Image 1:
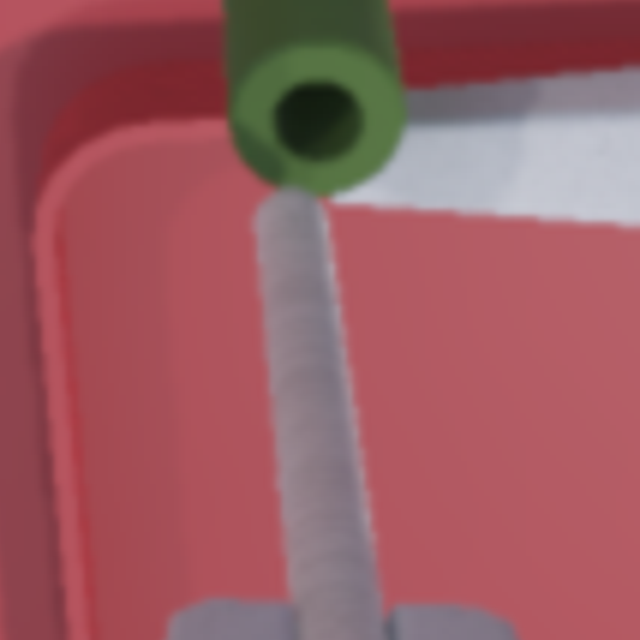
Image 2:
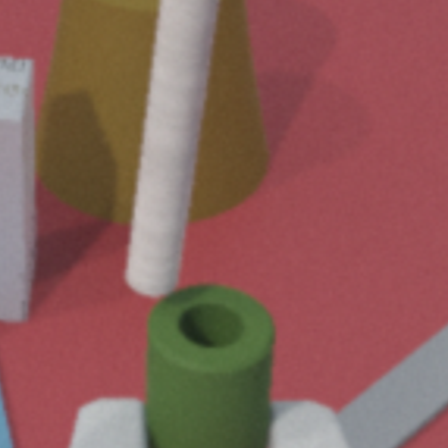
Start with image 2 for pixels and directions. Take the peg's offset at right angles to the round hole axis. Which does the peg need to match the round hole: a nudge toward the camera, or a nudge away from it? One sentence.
It needs a nudge toward the camera.
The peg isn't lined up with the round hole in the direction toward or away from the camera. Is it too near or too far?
Too far
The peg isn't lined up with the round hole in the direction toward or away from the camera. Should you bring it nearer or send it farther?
Nearer
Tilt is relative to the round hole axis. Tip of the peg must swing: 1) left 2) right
2
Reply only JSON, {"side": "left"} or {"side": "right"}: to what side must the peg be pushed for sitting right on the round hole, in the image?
{"side": "right"}
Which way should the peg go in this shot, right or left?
It should go right.
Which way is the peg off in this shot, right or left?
It's off to the left.
